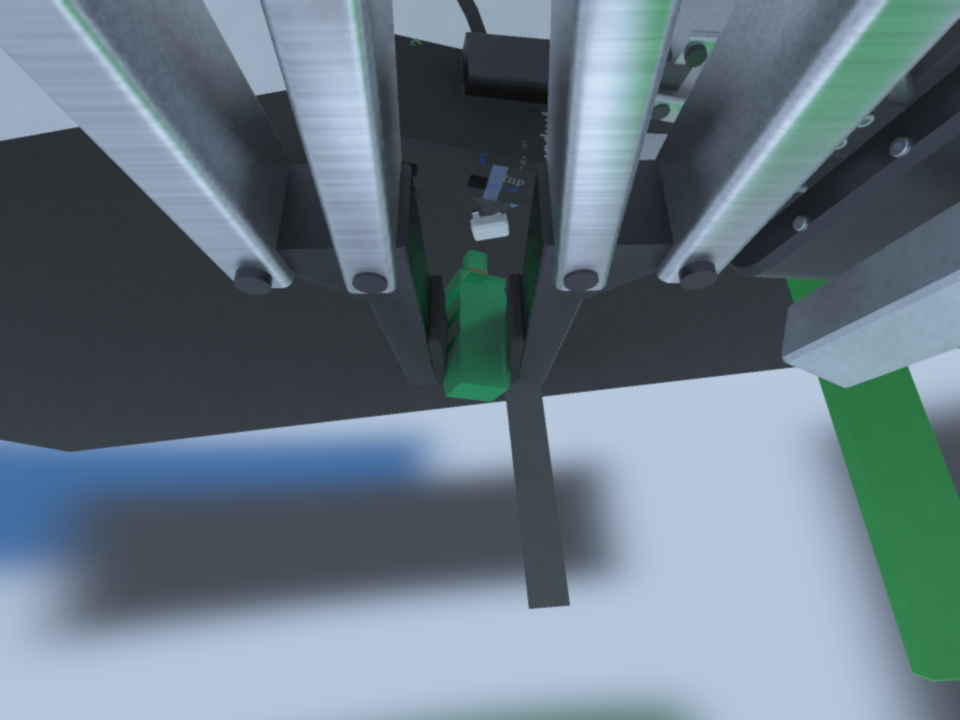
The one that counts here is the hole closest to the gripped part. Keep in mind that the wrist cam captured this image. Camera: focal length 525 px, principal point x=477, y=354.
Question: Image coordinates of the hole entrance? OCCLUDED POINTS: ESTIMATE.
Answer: x=478, y=182
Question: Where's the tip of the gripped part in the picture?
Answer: x=474, y=256
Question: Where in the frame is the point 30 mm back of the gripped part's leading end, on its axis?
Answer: x=476, y=382
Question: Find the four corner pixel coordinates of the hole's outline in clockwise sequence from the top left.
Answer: x=470, y=174, x=489, y=177, x=485, y=190, x=467, y=186
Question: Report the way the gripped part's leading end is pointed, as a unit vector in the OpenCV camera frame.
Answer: [-0.01, -0.92, 0.40]
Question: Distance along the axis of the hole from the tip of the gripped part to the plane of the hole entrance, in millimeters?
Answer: 23 mm
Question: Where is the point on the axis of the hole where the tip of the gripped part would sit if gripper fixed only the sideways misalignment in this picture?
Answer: x=471, y=262
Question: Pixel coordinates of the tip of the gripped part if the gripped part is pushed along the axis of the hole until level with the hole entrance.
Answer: x=481, y=174
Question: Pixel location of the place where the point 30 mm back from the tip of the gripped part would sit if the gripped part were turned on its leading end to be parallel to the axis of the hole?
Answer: x=464, y=384
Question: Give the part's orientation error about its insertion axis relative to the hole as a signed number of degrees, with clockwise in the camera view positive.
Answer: 12°
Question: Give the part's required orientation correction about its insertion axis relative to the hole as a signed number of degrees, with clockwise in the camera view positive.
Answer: -12°
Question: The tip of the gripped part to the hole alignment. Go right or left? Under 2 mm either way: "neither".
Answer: neither
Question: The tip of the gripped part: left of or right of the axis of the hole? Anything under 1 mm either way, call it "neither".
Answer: neither
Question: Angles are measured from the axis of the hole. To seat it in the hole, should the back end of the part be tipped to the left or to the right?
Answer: left
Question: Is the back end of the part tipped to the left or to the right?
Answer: right
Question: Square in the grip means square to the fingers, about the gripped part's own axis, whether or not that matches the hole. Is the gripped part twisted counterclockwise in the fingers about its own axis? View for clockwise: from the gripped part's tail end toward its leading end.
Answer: No
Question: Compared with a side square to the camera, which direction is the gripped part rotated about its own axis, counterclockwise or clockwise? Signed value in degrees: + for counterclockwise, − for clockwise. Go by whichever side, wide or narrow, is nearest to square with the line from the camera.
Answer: -23
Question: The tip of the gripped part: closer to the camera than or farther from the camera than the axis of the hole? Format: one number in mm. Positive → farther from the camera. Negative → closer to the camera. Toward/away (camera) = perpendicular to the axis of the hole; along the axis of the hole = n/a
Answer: -3
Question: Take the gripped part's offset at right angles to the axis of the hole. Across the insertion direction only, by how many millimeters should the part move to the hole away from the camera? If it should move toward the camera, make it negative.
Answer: +3 mm
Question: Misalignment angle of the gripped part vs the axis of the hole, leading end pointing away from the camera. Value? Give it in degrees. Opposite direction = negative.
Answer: 2
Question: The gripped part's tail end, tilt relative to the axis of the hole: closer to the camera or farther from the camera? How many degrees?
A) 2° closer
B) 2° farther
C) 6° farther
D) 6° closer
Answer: A
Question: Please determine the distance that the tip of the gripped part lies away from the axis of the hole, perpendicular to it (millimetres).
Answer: 3 mm
